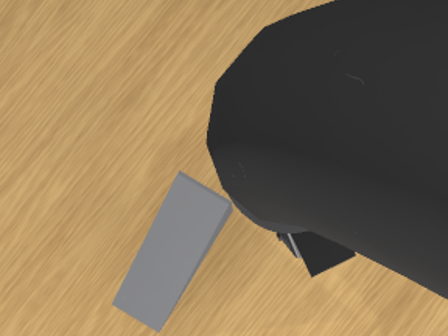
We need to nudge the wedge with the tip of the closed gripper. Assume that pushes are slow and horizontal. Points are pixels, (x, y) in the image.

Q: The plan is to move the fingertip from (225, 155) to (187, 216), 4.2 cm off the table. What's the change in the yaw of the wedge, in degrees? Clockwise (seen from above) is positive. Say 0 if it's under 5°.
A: 0

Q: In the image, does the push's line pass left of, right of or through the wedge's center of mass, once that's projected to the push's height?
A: Through it

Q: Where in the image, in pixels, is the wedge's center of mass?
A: (181, 237)

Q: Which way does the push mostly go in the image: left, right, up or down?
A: down
